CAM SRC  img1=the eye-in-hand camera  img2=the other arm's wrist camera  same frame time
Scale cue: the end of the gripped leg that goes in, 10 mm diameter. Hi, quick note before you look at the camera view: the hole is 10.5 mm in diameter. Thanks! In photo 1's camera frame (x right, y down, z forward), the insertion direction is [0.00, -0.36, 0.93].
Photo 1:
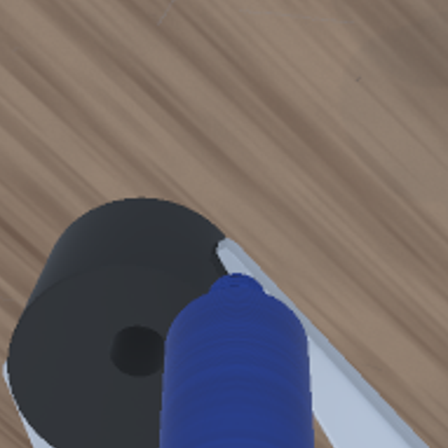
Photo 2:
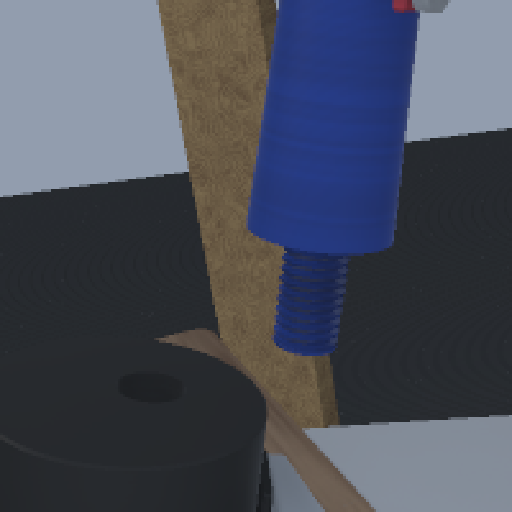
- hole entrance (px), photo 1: (138, 351)
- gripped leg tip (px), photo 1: (236, 298)
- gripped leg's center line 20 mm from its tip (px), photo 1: (236, 360)
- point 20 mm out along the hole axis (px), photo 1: (125, 414)
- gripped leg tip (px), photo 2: (304, 343)
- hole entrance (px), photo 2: (151, 387)
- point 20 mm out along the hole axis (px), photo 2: (160, 261)
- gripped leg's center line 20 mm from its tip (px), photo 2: (321, 216)
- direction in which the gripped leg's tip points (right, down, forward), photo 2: [-0.08, 0.93, 0.36]
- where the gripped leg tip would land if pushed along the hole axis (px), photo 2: (298, 389)
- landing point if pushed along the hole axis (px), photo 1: (236, 279)
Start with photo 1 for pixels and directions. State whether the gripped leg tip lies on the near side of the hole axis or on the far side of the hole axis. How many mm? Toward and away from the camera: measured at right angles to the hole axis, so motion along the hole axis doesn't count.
16.3 mm to the near side
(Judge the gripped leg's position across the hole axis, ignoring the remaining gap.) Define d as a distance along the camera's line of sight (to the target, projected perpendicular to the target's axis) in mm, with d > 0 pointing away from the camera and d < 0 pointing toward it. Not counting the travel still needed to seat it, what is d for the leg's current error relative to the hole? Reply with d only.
-16.3
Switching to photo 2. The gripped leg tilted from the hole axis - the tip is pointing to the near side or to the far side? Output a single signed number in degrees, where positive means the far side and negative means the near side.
0
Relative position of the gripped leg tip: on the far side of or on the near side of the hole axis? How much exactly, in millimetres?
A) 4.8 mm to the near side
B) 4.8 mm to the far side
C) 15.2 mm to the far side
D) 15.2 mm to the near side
B
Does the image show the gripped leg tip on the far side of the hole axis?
yes
